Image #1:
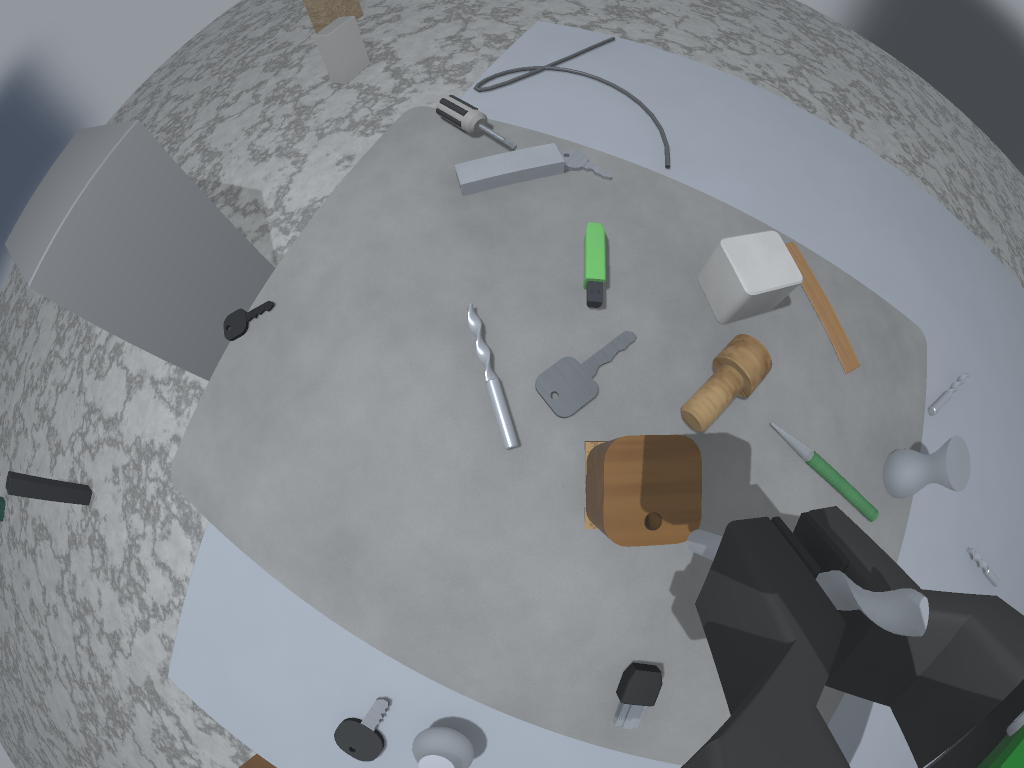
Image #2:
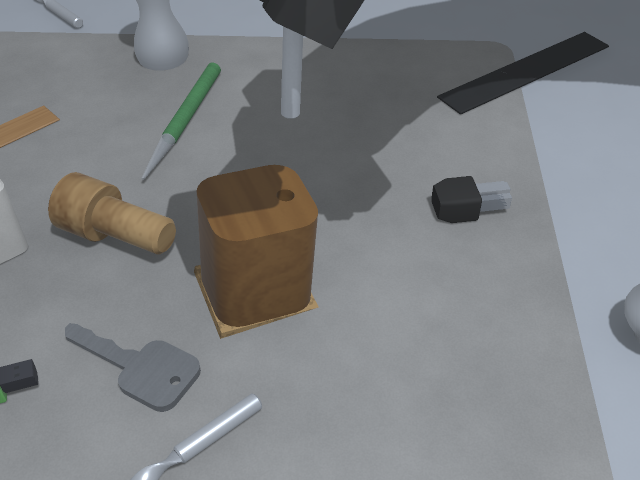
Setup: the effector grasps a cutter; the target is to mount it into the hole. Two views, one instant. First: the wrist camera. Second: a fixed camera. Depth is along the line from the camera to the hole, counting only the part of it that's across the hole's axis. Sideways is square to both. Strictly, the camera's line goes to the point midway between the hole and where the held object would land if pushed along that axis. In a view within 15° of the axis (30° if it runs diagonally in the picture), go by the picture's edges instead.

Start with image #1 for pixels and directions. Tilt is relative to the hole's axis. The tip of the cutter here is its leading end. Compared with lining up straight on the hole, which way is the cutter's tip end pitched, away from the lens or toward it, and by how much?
Toward the lens, 3°
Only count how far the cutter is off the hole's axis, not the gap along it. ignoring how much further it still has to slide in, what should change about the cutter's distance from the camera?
make it closer
